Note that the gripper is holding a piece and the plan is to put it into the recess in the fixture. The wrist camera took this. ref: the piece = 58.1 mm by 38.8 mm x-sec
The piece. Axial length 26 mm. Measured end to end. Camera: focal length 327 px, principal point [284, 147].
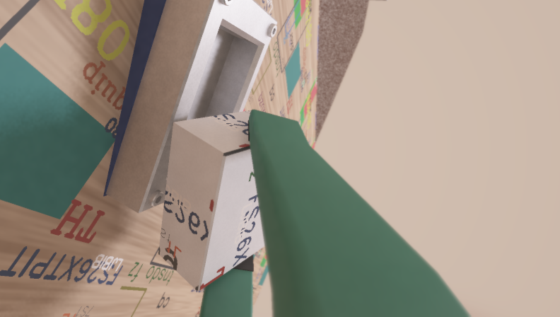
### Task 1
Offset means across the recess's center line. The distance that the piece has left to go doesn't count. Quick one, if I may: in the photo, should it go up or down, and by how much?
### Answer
Up, 30.8 mm
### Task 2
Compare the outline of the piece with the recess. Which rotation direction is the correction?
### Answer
Clockwise
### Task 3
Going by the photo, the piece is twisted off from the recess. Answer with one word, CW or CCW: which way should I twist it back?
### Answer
CW
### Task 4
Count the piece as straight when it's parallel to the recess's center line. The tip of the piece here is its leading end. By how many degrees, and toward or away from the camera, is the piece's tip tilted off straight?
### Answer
16 degrees, away from the camera.
